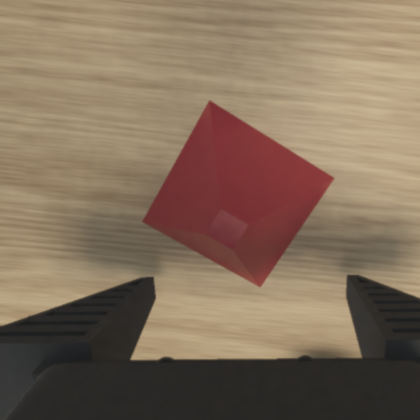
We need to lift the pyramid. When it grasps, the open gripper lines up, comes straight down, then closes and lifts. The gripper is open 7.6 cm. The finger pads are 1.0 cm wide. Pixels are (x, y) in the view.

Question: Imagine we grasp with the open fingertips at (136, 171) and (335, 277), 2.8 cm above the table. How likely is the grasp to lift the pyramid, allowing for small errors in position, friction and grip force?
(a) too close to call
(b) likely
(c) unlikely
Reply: a
